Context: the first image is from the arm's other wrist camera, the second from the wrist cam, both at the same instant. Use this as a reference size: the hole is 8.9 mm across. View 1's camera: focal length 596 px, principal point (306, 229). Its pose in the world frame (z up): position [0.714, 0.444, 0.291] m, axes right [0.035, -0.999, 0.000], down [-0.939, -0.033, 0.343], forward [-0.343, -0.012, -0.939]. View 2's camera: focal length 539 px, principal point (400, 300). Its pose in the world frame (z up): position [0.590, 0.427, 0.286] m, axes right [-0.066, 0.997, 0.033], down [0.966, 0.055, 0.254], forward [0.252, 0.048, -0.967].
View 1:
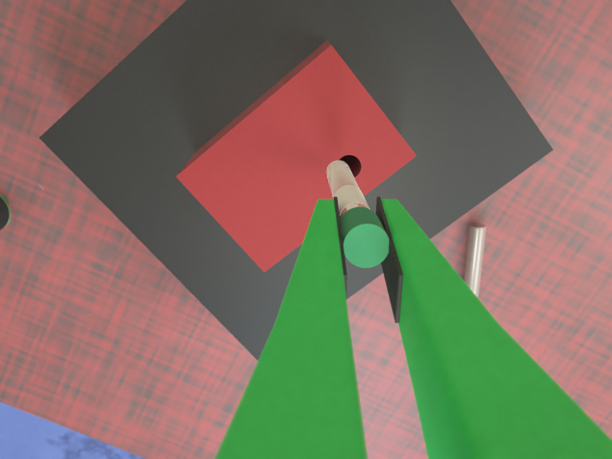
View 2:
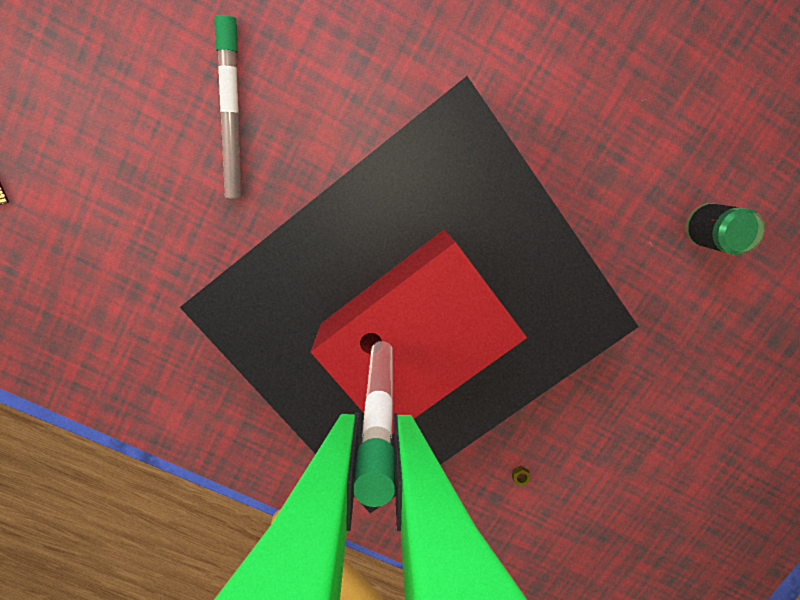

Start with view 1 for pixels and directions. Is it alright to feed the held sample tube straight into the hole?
Not yet. Swing the held sample tube's rear end 3° down in the image, pivoting on its tip. Move the held sample tube 4.4 mm right. Then push it straight in.
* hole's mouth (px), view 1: (348, 167)
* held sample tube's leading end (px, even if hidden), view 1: (337, 171)
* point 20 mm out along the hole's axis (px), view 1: (353, 181)
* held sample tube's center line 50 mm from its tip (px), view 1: (351, 207)
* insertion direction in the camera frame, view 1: [0.00, -0.34, 0.94]
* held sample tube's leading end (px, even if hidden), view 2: (382, 350)
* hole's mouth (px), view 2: (371, 343)
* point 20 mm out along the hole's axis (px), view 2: (370, 361)
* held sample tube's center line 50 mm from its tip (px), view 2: (378, 417)
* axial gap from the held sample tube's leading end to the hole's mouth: 7.2 mm
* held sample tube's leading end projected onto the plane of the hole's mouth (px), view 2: (382, 344)
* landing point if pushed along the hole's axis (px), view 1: (336, 166)
